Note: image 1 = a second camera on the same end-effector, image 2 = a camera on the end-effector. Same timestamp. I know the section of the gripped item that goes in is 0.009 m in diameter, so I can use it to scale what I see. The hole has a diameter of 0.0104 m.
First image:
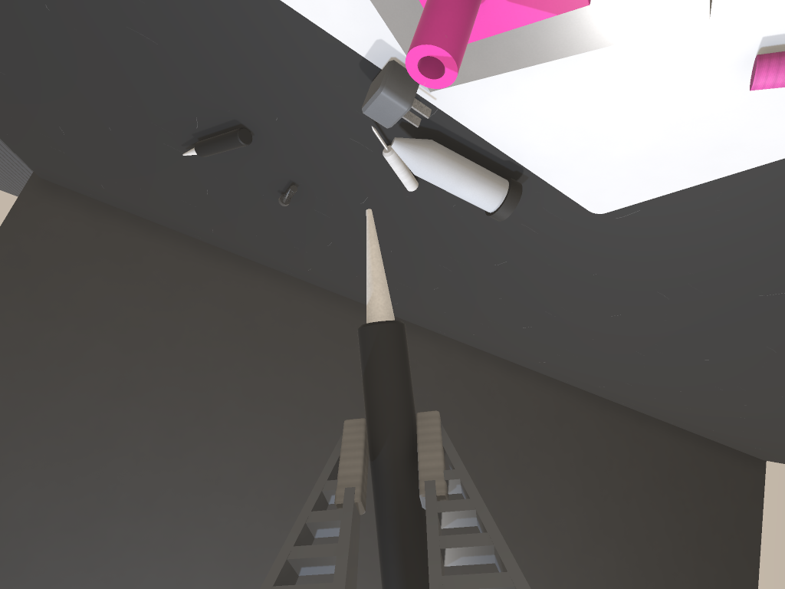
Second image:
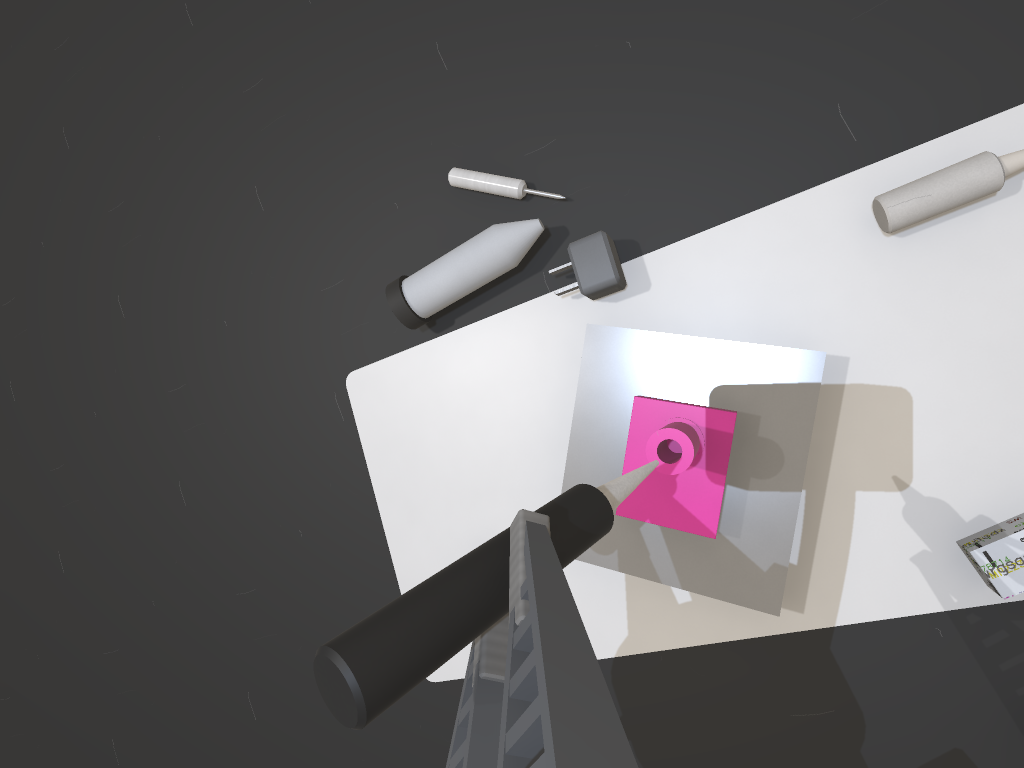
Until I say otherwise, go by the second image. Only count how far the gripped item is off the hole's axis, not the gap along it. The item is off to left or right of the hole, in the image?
Right

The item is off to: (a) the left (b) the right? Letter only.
b

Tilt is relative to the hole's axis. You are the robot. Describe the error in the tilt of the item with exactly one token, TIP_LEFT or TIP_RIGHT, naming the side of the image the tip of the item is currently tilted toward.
TIP_RIGHT

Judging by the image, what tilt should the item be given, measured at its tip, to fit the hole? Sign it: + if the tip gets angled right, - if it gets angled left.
-19.6°

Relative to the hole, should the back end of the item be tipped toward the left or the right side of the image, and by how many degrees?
Toward the right side, 19.6 degrees

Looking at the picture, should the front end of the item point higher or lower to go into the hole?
lower

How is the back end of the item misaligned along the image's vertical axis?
Tilted down

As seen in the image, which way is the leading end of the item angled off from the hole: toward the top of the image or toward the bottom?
top

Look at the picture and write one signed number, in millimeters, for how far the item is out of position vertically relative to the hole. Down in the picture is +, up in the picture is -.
-3.5 mm
